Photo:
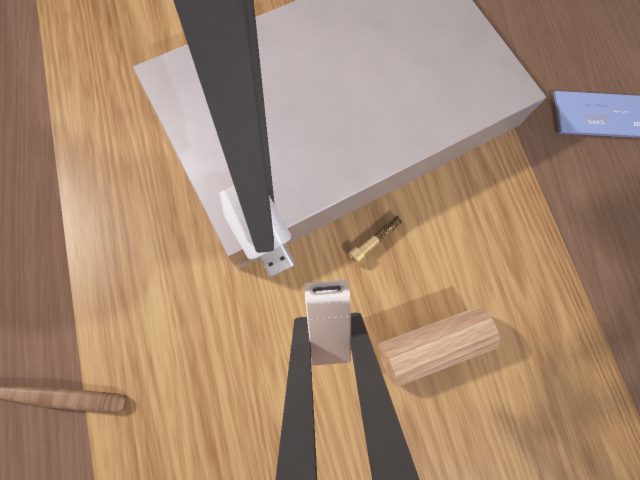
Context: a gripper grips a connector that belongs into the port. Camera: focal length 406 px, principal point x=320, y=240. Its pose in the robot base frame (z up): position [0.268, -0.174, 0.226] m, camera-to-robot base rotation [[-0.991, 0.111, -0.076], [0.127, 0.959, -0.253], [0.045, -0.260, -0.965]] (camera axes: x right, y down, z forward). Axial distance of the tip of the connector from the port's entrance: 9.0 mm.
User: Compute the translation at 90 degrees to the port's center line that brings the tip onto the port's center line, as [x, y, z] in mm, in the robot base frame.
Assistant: [-11.9, 0.0, 0.1]
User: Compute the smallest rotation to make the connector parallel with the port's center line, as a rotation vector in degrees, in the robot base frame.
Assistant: [-24, -17, -14]
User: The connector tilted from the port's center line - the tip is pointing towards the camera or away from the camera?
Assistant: towards
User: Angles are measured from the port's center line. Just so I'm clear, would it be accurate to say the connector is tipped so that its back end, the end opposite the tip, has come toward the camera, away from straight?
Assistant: No
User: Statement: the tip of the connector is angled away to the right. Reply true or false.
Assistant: true
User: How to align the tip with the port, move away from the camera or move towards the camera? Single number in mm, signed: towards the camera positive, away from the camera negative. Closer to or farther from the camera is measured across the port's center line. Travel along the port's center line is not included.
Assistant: 0
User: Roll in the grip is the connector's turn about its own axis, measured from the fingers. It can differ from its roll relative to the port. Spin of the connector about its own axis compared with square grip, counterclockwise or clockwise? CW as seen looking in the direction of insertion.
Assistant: counterclockwise
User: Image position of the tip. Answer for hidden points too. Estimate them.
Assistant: x=282, y=270
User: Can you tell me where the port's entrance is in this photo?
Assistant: x=326, y=289
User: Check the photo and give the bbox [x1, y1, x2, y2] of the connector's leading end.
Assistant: [269, 263, 295, 277]
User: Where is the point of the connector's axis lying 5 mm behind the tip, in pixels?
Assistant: x=274, y=254
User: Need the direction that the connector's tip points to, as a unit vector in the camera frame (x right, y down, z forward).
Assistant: [0.46, 0.87, 0.18]
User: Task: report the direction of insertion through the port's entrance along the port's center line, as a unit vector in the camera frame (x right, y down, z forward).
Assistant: [0.05, 0.82, 0.57]
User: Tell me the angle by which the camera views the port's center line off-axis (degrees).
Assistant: 48
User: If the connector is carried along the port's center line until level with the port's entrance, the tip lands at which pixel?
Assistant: x=286, y=294
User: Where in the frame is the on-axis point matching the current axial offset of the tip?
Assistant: x=325, y=265
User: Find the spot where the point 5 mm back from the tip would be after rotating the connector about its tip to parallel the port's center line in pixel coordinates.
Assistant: x=280, y=256
